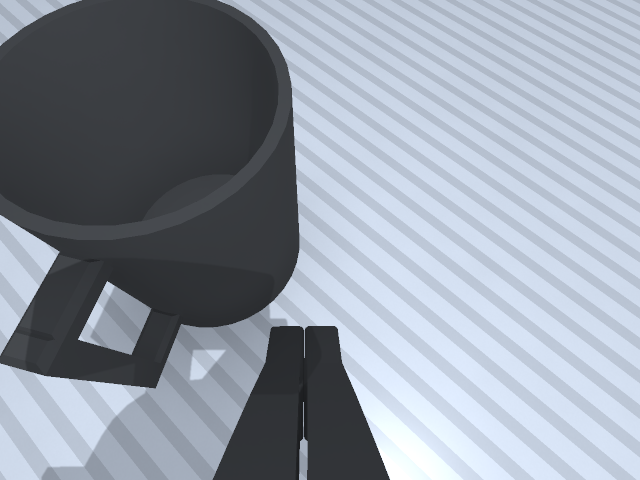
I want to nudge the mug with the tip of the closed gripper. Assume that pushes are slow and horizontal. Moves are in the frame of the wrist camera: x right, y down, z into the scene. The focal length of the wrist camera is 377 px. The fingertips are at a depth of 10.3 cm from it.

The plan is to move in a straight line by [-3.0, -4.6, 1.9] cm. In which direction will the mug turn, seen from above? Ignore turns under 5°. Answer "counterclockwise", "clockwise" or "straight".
counterclockwise
